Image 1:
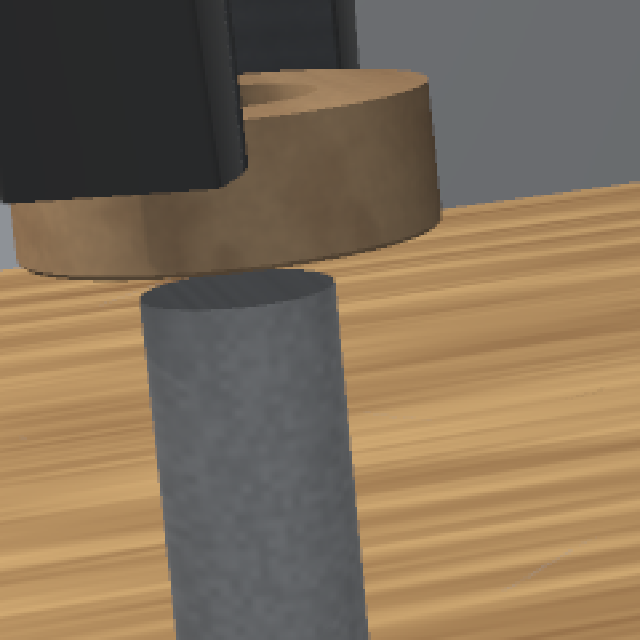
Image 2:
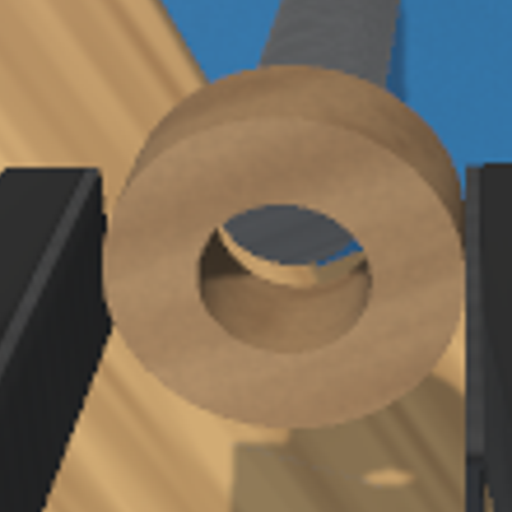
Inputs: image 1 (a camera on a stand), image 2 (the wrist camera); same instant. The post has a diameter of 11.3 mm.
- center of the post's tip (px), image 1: (237, 289)
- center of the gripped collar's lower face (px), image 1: (231, 241)
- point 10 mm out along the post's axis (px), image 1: (220, 119)
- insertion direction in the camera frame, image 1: [0.06, 0.97, 0.23]
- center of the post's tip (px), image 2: (289, 201)
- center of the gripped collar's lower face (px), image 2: (297, 216)
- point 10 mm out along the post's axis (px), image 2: (269, 277)
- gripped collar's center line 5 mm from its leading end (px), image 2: (289, 253)
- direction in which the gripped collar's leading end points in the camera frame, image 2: [0.00, -0.38, 0.93]
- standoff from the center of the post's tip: 3 mm
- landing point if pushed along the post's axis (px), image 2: (302, 198)
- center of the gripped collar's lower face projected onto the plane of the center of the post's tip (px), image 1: (236, 286)

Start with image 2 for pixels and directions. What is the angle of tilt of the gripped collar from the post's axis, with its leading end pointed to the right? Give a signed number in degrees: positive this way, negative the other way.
-1

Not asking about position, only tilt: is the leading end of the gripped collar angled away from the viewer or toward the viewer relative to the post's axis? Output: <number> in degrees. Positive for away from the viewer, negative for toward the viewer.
1
